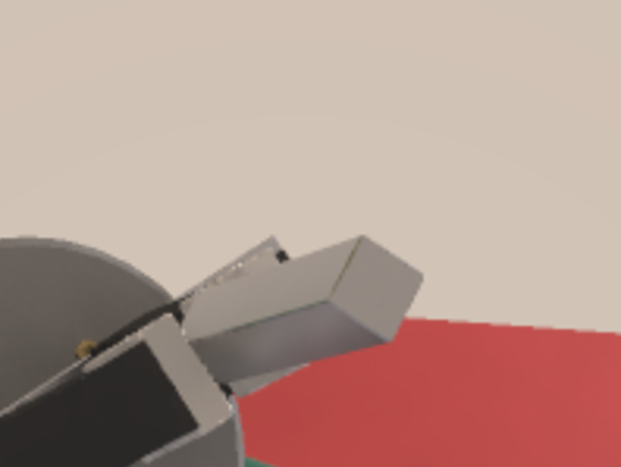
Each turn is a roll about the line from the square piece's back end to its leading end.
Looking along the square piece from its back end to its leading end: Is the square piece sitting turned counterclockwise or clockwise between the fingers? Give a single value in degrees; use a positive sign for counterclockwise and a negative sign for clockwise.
-28
